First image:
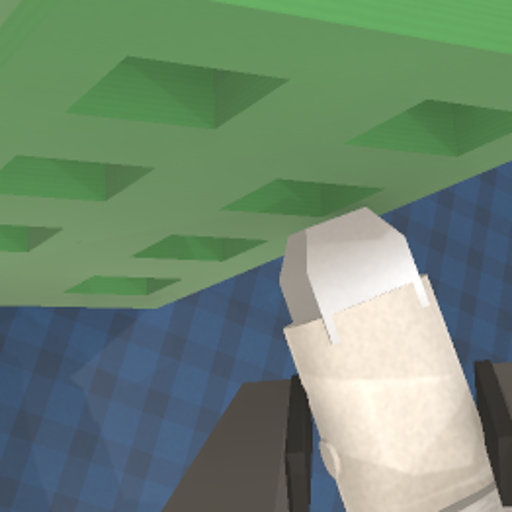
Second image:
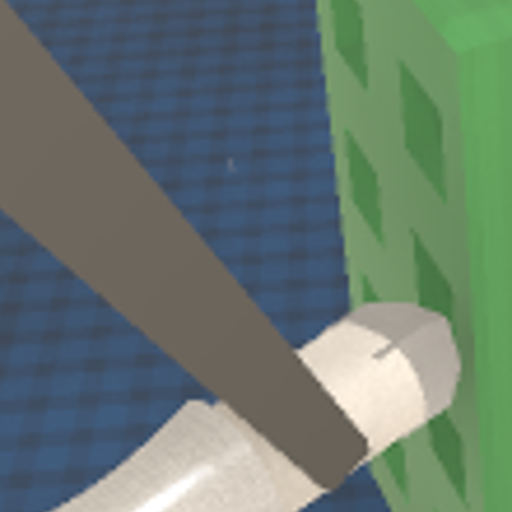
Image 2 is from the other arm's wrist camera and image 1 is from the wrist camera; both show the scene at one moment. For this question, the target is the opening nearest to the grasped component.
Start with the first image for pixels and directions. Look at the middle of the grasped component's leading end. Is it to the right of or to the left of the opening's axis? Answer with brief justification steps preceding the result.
Tip at [326, 221], opening at [301, 199]
Gap along the axis ≈ 1.8 mm
Pushed straight in, it lands at [325, 206]
Its miss has a component of 24.1 px right
Scale that way ≈ 8.78 px/mm
Offset = 24.1 / 8.78 = 2.7 mm
So: Right
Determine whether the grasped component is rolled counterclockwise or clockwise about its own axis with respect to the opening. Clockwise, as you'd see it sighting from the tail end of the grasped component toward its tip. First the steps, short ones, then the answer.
Across its tip, its midline runs from [297, 232] to [355, 211]
Matched to the opening, that would run from [300, 231] to [351, 212]
So it's rolled about 16° counterclockwise
So: Counterclockwise
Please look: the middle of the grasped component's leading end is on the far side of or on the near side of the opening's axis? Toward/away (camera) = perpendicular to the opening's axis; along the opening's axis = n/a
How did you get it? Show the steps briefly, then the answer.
The first image: tip at [326, 221], opening at [301, 199]
The second image: tip at [435, 334], opening at [434, 298]
Let g be the gap along the axis, d the offset away from the first image's camera, and s the offset to the right in the first image
s ≈ 2.7 mm
In the first image it looks 2.7 mm out along the axis: 0.97 g + 0.24 d = 2.7
In the second image it looks 4.4 mm across the axis (down is positive): 0.98 d + 0.18 s = 4.4
Solving: g = 1.8 mm, d = 4.0 mm
So: Far side
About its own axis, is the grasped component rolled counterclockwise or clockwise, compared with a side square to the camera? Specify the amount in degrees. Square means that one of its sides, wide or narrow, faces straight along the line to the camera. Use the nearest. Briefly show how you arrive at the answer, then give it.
Across its tip, its midline runs from [297, 232] to [355, 211]
Square to the camera, that would run from [295, 233] to [357, 210]
So it's rolled about 18° clockwise
So: 18° clockwise
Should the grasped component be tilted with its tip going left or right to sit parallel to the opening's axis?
Right
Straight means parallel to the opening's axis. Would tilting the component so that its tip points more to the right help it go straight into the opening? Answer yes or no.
yes
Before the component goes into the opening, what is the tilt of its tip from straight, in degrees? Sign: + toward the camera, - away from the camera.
+12°
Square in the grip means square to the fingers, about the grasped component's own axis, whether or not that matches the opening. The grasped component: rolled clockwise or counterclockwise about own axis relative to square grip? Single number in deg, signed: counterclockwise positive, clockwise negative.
-20
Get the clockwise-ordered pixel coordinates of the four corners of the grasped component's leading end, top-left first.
[288, 235], [306, 228], [365, 206], [345, 215]
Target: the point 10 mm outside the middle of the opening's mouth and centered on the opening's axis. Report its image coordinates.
[306, 289]
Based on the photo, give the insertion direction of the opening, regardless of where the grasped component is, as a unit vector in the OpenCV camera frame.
[-0.07, -0.93, 0.37]
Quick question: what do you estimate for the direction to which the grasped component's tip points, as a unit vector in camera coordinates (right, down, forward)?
[-0.34, -0.93, 0.15]
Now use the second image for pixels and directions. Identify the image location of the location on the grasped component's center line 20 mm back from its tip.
[314, 416]
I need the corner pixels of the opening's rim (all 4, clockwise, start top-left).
[412, 228], [452, 288], [457, 369], [419, 307]
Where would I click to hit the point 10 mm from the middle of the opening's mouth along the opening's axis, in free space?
[363, 320]
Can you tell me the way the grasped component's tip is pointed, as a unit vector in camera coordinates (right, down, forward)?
[0.72, -0.43, 0.55]
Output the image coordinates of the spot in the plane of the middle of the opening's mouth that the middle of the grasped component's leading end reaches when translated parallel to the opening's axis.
[448, 330]
